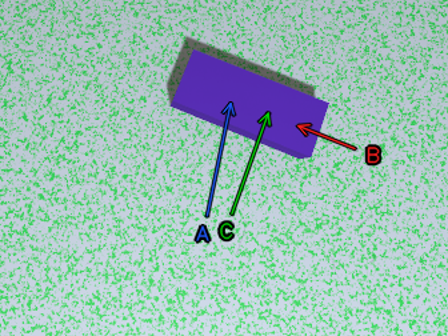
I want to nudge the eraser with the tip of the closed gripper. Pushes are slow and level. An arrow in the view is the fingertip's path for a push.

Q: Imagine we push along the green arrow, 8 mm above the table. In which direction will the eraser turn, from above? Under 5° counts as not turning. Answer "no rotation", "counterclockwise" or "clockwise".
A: counterclockwise
